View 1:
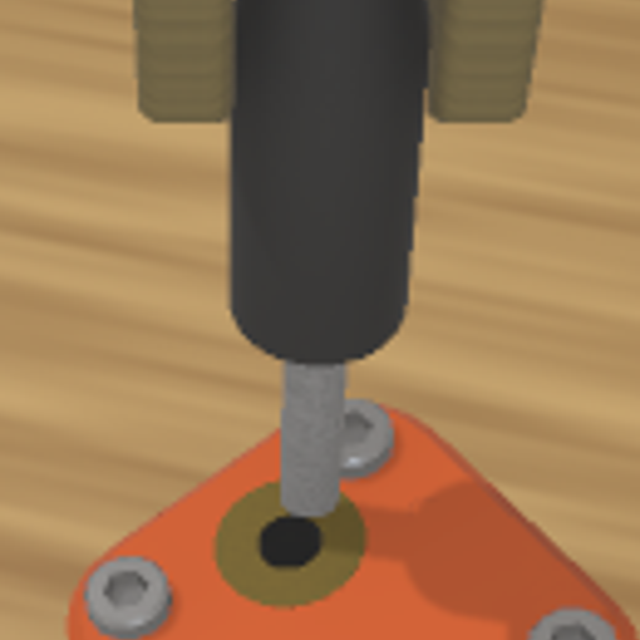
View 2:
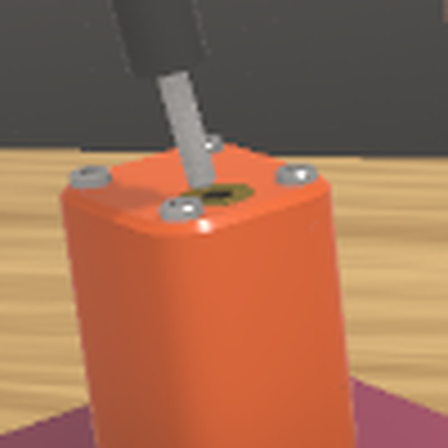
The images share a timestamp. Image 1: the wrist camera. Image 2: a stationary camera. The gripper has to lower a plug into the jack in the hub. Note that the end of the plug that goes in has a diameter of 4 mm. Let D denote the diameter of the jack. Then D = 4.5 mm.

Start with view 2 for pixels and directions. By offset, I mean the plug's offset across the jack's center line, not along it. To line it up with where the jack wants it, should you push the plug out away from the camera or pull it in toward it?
Push out
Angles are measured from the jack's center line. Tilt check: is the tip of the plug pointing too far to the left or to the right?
right
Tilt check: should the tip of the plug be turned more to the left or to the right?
left
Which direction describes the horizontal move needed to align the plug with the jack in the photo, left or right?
Right
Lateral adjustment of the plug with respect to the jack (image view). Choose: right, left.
Right
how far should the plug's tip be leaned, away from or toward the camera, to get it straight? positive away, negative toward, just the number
-4°
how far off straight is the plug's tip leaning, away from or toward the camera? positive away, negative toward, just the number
+4°
